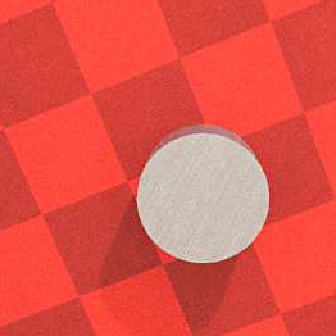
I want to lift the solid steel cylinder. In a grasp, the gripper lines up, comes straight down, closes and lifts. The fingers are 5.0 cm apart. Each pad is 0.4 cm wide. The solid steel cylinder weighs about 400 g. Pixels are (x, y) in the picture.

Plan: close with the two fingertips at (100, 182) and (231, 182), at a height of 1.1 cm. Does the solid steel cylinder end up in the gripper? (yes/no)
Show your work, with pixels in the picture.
Way in: a finger hits the solid steel cylinder at (235, 187).
Answer: no
